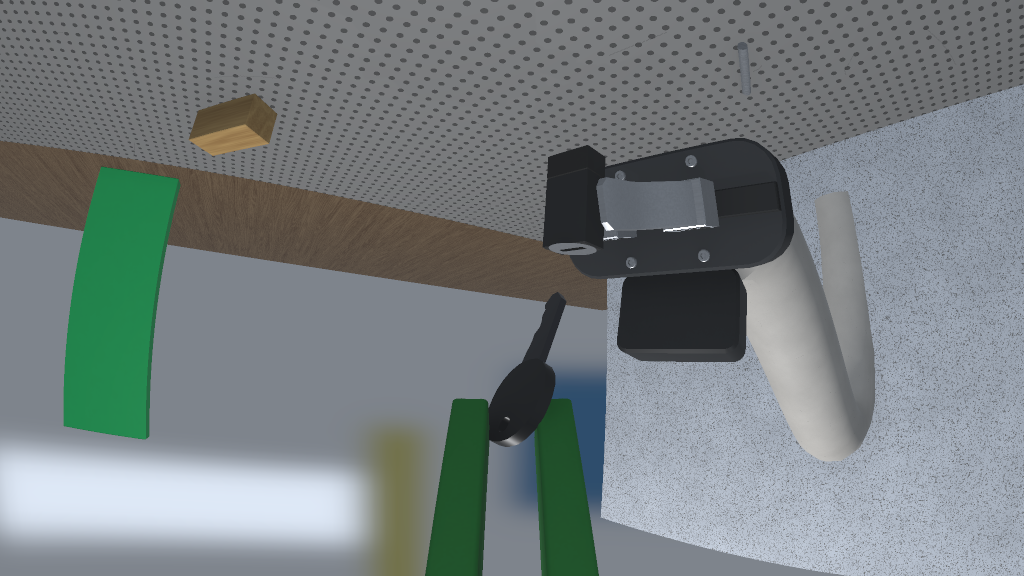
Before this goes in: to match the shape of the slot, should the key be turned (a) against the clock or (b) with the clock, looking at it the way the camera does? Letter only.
b
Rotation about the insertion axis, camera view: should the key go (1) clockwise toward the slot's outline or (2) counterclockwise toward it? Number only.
1
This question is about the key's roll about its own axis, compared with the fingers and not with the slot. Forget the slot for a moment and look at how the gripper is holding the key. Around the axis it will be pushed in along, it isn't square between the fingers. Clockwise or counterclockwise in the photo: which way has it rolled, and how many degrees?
clockwise, 34.8 degrees
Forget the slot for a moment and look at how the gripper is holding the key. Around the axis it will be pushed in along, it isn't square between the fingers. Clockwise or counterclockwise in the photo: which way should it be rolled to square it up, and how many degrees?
counterclockwise, 34.8 degrees
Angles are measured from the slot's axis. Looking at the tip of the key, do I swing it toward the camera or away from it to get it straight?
Toward
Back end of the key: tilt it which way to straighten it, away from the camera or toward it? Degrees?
Away from the camera, 26.6°
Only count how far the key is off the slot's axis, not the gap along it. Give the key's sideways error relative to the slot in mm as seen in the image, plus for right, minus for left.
-3 mm
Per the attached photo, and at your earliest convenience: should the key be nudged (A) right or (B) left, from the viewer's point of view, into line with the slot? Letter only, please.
A
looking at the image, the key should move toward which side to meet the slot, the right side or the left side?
the right side
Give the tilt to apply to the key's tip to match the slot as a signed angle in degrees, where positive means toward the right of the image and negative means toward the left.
-12.8°
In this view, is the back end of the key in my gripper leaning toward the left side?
Yes
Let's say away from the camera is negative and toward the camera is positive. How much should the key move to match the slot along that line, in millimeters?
-8 mm
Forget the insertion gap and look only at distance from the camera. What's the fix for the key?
Move it away from the camera.
